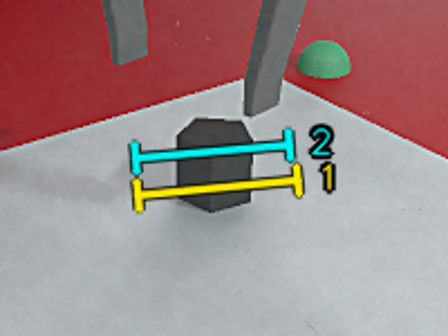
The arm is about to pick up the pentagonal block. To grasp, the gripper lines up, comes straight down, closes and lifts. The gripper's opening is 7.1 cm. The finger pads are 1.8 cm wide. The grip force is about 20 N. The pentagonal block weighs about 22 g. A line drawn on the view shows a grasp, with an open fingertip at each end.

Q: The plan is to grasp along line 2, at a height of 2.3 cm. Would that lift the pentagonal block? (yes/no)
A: yes
